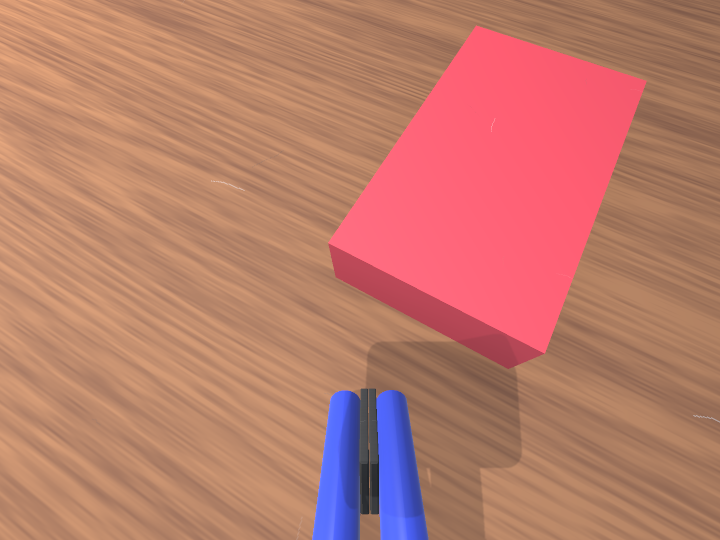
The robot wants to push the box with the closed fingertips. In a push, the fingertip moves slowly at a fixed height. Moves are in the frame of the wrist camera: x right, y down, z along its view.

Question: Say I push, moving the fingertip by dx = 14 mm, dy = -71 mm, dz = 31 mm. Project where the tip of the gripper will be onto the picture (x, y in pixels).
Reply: (398, 217)

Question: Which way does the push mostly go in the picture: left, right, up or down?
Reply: up

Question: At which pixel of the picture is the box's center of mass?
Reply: (490, 179)

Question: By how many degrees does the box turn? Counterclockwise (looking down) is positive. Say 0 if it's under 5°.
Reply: -11

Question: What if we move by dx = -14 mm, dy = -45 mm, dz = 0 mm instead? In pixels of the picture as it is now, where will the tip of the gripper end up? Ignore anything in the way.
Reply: (327, 279)

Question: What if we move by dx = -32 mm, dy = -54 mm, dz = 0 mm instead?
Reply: (276, 256)
